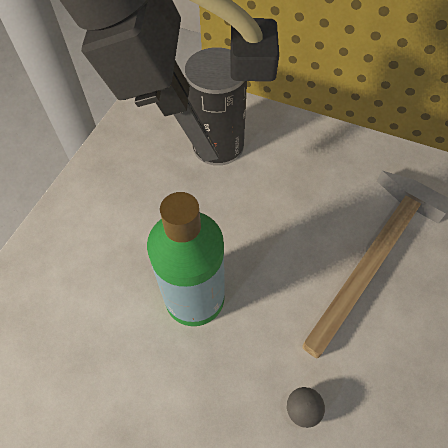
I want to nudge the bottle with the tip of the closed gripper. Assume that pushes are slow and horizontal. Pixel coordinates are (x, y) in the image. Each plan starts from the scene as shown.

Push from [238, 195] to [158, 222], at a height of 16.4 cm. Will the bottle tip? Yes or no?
Yes

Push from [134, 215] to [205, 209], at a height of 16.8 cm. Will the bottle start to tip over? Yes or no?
Yes
